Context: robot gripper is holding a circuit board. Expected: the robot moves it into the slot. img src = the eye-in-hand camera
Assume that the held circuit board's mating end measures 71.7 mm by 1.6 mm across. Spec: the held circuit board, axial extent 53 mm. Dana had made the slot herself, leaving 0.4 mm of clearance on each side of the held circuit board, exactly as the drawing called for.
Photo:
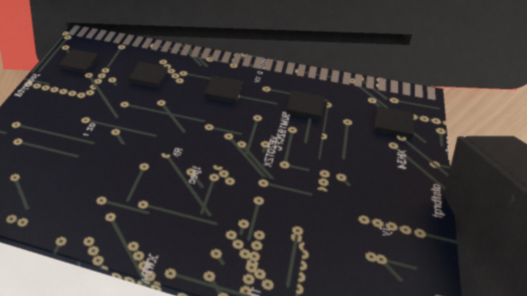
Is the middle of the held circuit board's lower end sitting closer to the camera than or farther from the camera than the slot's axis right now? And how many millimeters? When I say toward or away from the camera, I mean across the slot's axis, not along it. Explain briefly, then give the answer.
Leading end at (239, 56), slot at (234, 33)
Gap along the axis ≈ 12.1 mm
Pushed straight in, it lands at (236, 29)
Its miss has a component of 4.2 px closer to the camera
Scale that way ≈ 4.27 px/mm
Offset = 4.2 / 4.27 = 1.0 mm
Final answer: Closer, 1.0 mm

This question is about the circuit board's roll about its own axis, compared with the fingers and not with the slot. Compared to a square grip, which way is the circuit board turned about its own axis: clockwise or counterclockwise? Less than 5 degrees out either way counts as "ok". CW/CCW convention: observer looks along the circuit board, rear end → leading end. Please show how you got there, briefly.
Across its leading end, its midline runs from (78, 28) to (432, 89)
Square in the fingers, that would run from (77, 24) to (431, 94)
So it's rolled about 2° counterclockwise
Final answer: ok

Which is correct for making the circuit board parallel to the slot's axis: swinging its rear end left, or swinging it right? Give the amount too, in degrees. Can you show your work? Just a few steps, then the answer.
Leading end at (239, 56)
50 mm back along its center line: (156, 267)
If it were straight, that would be at (265, 257)
The difference has a component of 111.5 px left
At about 8.13 px/mm, that's 111.5 / 8.13 = 13.7 mm
Its rear end leans asin(13.7 / 50) = 16° that way, so its leading end points right
Final answer: Right, 16 degrees

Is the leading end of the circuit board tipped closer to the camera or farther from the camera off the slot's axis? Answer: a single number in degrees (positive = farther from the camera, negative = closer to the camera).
-3

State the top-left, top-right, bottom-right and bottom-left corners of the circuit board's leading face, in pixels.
(77, 24), (434, 86), (431, 93), (78, 31)

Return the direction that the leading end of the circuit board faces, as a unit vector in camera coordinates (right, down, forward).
[0.34, -0.60, 0.72]

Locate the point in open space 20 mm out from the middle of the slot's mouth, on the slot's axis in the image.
(240, 81)

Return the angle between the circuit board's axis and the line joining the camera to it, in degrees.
35 degrees

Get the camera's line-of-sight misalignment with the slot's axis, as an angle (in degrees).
26 degrees
